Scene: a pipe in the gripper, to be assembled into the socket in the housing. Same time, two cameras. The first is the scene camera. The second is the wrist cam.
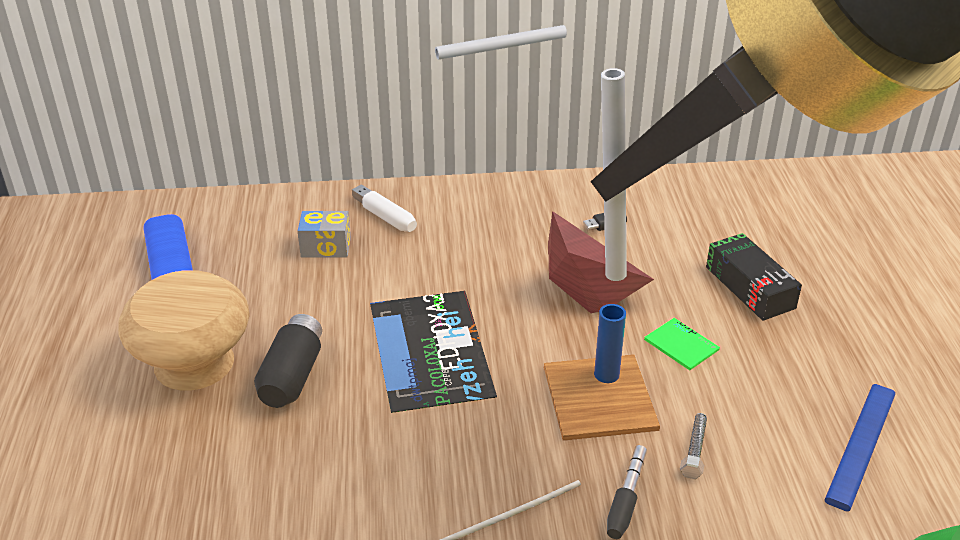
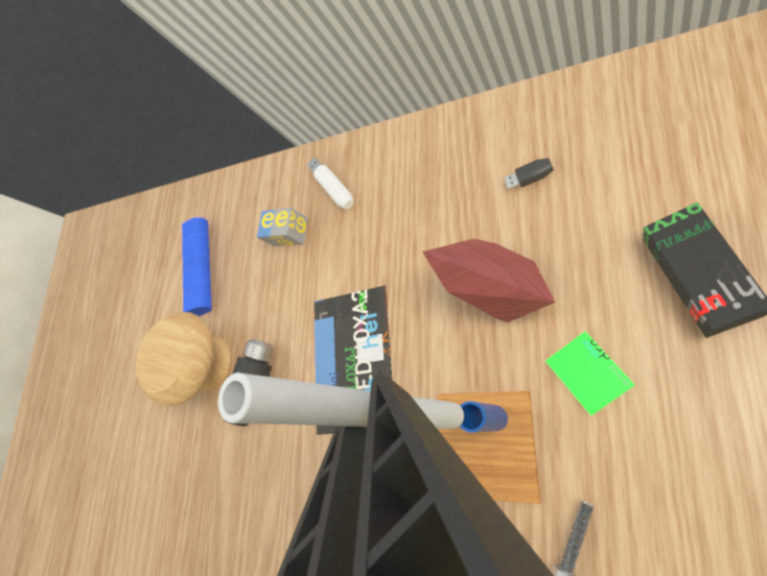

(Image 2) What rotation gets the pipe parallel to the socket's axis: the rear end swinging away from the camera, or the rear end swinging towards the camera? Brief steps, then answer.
Tip at (451, 415)
50 mm back along its center line: (382, 409)
If it were straight, that would be at (395, 411)
The difference has a component of 13.2 px away from the camera
At about 3.01 px/mm, that's 13.2 / 3.01 = 4.4 mm
Its rear end leans asin(4.4 / 50) = 5° that way, so its tip points towards the camera
Final answer: towards

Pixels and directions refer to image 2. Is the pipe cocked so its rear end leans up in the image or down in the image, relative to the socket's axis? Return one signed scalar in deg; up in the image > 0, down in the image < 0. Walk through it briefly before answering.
Tip at (451, 415)
50 mm back along its center line: (382, 409)
If it were straight, that would be at (395, 411)
The difference has a component of 1.4 px up in the image
At about 3.48 px/mm, that's 1.4 / 3.48 = 0.4 mm
Its rear end leans asin(0.4 / 50) = 0° that way
Final answer: 0
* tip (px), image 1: (616, 274)
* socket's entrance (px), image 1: (612, 312)
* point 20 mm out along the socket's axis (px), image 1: (615, 280)
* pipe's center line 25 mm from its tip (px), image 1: (615, 232)
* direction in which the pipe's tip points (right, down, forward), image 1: [0.09, 0.78, 0.62]
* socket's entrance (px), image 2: (470, 416)
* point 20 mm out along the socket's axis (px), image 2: (455, 415)
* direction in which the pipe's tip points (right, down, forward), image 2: [0.55, 0.26, 0.80]
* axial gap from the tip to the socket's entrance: 23.8 mm
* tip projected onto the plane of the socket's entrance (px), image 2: (470, 416)
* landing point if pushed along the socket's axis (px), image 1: (612, 312)
